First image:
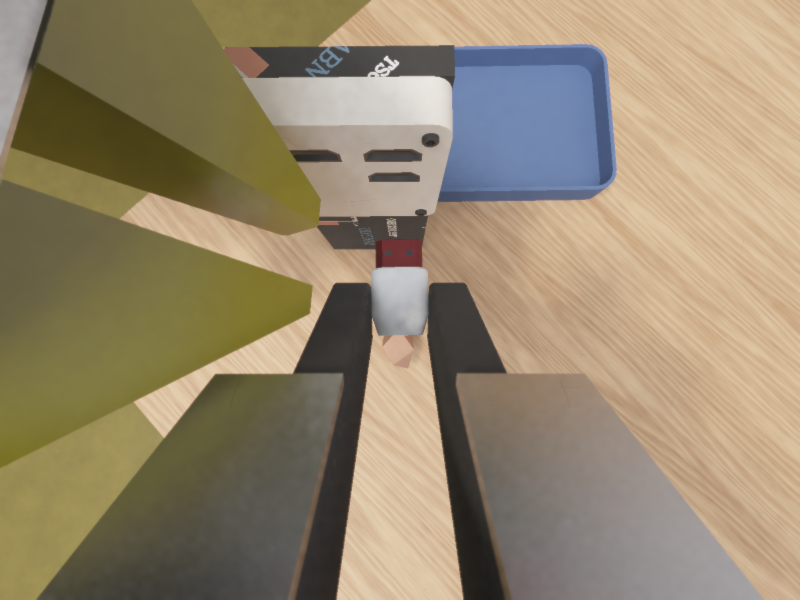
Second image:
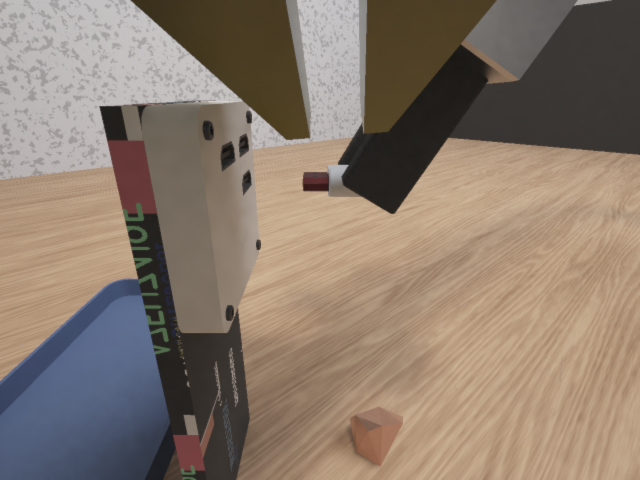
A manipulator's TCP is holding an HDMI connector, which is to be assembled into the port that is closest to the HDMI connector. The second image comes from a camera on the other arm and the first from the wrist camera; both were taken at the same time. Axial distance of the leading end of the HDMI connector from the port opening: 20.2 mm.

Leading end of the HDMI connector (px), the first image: (398, 241)
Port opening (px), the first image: (394, 177)
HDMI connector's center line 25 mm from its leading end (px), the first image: (400, 323)
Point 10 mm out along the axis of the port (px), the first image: (394, 208)
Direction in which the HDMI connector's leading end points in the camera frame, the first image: [-0.02, -0.99, 0.12]
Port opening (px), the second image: (246, 181)
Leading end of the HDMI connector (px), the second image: (303, 180)
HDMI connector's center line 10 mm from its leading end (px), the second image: (330, 180)
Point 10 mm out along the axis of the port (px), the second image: (274, 181)
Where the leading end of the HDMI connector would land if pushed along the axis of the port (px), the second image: (247, 180)
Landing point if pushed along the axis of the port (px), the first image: (398, 177)

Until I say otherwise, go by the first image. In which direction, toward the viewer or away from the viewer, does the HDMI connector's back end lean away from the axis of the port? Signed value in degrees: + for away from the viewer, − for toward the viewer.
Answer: 0.0

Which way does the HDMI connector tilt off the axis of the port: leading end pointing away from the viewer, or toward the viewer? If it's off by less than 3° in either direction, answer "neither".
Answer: neither

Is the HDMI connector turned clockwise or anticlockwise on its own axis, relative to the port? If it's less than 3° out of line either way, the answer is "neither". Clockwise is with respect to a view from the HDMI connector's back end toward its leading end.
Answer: neither

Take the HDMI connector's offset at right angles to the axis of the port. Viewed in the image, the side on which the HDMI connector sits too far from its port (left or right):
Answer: Right

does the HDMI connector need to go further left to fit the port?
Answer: yes

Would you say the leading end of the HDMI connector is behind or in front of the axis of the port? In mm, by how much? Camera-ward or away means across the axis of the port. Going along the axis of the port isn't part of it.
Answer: Behind, 0.1 mm

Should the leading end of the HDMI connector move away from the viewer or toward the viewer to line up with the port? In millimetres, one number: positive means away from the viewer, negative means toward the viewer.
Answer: -0.1
